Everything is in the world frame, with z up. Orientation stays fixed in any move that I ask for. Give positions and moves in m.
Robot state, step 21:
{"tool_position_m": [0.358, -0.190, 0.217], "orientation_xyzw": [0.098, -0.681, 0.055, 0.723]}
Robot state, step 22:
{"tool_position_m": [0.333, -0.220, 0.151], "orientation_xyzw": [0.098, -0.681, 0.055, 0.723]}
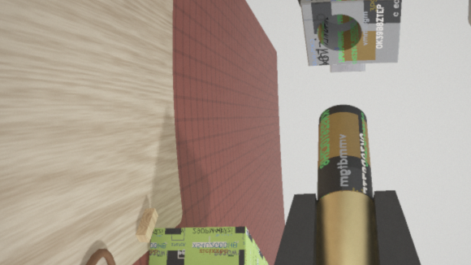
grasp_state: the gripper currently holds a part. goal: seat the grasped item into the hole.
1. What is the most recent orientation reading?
[0.098, -0.681, 0.055, 0.723]
